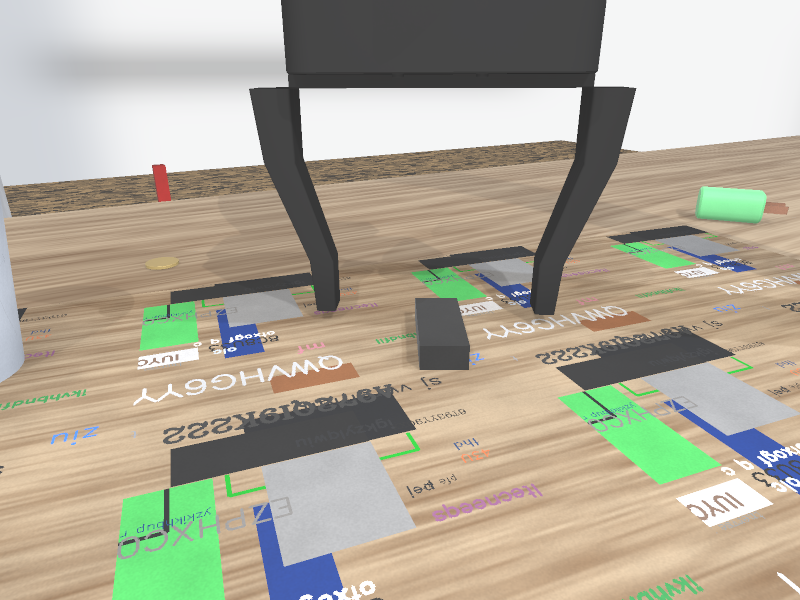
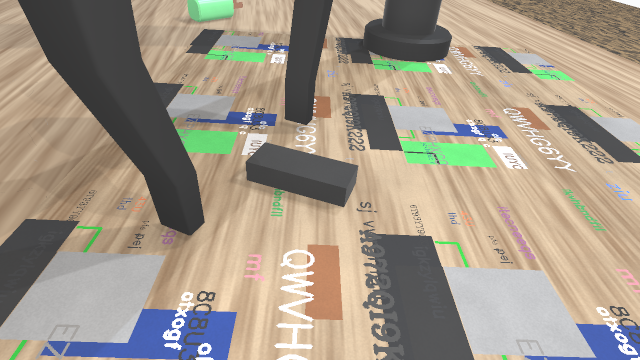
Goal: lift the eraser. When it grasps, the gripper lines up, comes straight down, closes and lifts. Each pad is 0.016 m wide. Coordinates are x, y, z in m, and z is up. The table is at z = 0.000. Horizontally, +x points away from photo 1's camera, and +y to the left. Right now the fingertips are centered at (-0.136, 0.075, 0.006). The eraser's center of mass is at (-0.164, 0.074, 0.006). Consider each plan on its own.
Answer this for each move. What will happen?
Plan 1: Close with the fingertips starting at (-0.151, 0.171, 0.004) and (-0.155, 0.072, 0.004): A finger hits the eraser on the way in.
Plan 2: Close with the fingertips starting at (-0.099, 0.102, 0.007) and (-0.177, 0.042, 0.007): It slips out as the fingers close.
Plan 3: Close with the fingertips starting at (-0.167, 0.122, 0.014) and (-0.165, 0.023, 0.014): The fingers miss it, and close on air.
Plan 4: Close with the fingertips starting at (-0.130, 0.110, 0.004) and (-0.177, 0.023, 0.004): It's held firmly, and lifts cleanly.
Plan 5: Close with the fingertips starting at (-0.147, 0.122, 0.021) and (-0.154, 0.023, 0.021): The fingers miss it, and close on air.
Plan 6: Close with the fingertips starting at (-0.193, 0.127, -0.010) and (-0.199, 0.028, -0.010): A finger hits the table on the way in.
